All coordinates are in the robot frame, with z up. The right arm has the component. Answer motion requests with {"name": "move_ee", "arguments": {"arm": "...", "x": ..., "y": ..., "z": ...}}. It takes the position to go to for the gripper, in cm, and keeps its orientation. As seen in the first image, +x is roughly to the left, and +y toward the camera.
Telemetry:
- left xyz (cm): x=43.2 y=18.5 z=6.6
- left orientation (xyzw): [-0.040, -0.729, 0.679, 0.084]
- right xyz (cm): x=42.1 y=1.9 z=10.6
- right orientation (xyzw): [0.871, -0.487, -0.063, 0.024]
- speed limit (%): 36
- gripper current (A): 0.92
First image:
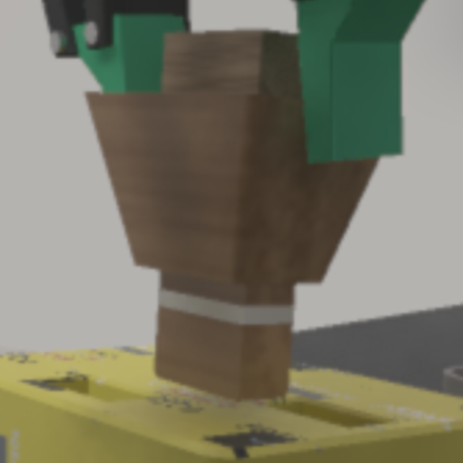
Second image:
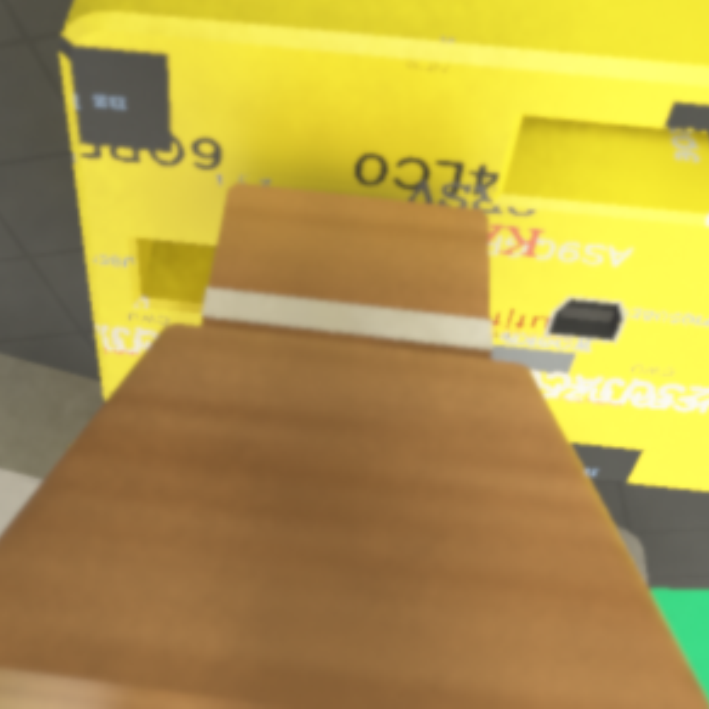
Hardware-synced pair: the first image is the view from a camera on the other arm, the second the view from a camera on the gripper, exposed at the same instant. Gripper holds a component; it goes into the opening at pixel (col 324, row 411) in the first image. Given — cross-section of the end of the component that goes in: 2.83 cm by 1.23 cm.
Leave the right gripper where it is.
{"name": "move_ee", "arguments": {"arm": "right", "x": 42.1, "y": 1.9, "z": 10.6}}
